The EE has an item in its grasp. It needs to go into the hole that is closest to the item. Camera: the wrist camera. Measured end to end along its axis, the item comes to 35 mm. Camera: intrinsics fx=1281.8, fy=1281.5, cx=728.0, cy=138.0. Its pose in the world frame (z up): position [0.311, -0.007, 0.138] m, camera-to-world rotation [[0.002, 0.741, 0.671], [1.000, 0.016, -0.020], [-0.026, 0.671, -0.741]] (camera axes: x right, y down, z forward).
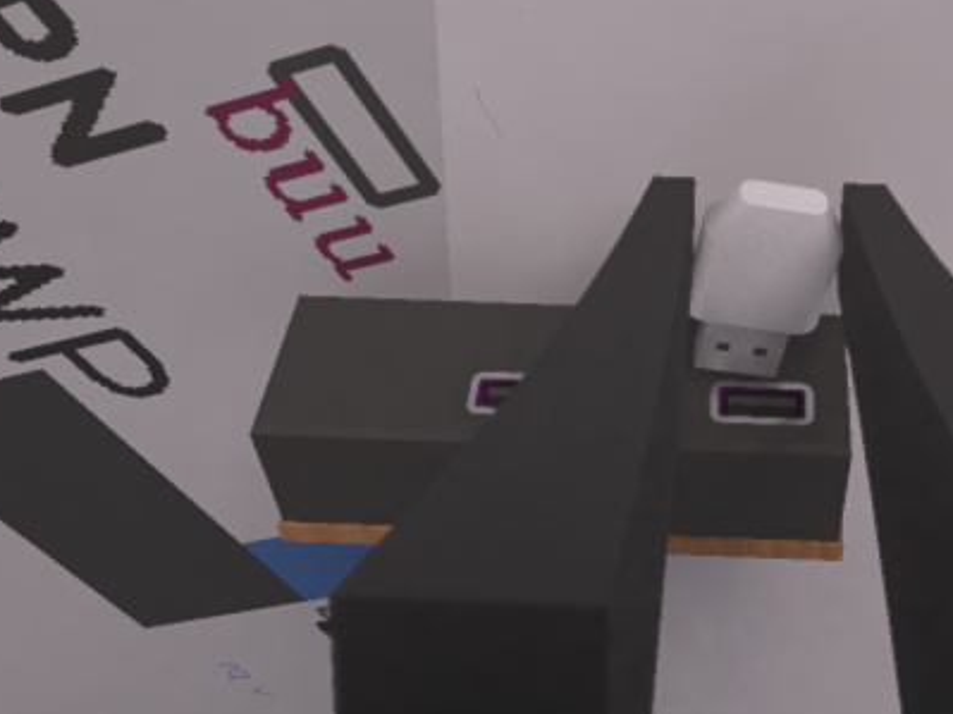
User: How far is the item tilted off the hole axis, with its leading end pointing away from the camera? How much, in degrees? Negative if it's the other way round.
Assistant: 0.2
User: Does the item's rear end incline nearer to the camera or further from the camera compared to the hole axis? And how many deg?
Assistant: nearer, 0.2°
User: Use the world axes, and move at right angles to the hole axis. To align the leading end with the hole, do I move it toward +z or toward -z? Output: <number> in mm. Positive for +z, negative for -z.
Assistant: 5.4
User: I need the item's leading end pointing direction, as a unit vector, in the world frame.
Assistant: [0.98, -0.18, -0.01]
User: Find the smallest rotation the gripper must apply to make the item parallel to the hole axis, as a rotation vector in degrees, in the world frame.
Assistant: [0, 0, 9]
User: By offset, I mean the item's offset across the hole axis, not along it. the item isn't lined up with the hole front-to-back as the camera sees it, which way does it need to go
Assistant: forward, toward the camera
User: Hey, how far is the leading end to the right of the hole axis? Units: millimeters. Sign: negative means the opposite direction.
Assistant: -4.3
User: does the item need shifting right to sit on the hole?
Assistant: yes
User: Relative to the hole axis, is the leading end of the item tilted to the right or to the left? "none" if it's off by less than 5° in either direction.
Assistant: left
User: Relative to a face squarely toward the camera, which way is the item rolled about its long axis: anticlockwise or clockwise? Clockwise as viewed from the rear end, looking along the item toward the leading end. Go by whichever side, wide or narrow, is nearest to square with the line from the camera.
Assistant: anticlockwise
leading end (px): (734, 360)
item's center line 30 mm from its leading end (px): (777, 221)
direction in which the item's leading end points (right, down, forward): [-0.18, 0.72, 0.67]
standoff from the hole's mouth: 2.5 mm
